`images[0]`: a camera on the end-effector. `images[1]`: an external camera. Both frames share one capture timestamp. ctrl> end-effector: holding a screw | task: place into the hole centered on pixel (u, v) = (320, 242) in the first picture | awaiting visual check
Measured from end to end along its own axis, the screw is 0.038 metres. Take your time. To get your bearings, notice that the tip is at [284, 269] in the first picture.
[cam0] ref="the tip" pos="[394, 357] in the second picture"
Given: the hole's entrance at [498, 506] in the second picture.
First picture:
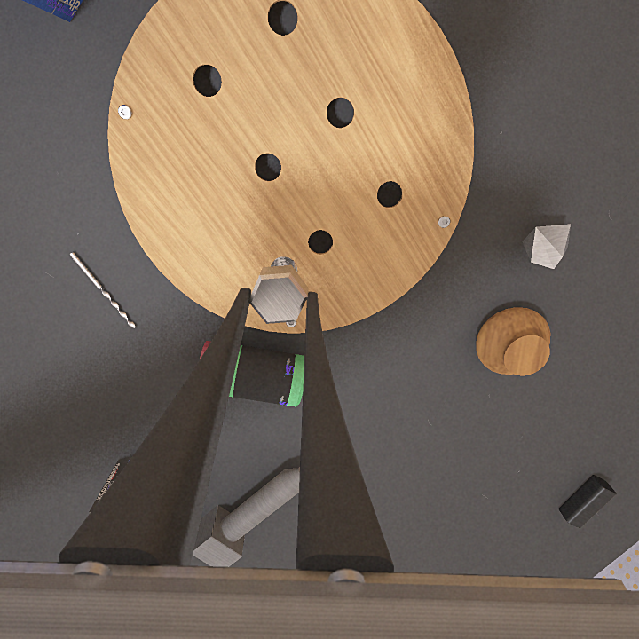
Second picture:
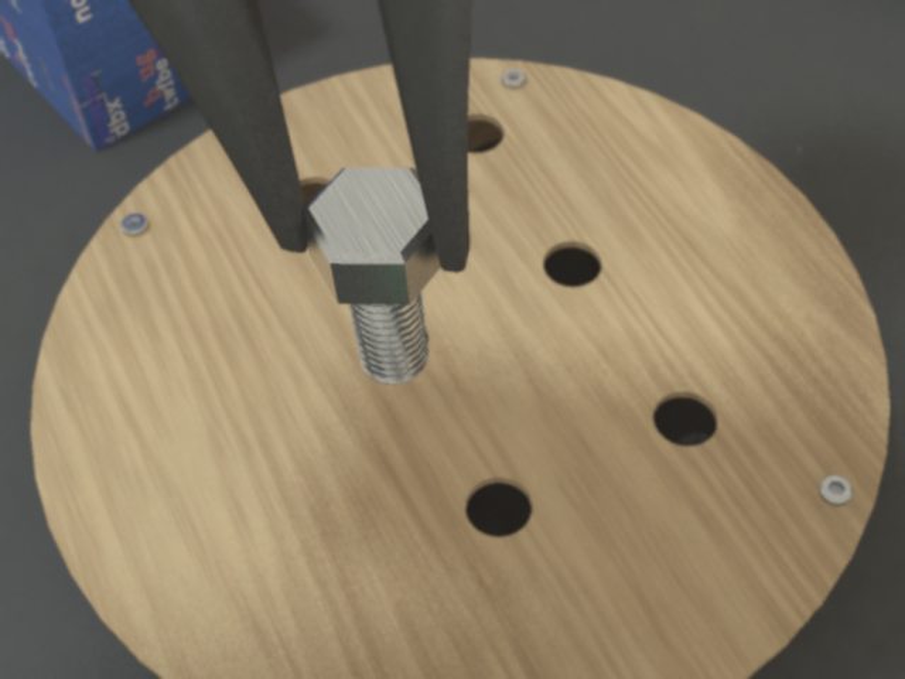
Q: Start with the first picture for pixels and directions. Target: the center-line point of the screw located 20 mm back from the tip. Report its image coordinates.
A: [281, 283]
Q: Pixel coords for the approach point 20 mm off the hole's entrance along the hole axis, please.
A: [321, 251]
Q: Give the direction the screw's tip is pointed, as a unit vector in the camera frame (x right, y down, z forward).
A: [-0.02, -0.40, 0.92]
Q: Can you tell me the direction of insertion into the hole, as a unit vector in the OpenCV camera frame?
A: [-0.03, -0.40, 0.92]
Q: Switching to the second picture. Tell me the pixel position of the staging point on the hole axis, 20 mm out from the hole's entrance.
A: [498, 455]
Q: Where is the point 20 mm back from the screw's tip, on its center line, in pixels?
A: [383, 284]
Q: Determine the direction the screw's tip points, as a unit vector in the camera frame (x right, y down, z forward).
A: [0.05, 0.58, 0.81]
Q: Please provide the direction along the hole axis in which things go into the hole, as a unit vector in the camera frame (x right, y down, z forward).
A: [0.04, 0.58, 0.81]
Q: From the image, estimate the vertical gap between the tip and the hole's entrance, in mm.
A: 49.2
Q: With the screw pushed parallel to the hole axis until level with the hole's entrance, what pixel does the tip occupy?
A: [411, 497]
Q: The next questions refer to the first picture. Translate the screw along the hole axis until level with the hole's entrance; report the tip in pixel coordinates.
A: [288, 242]
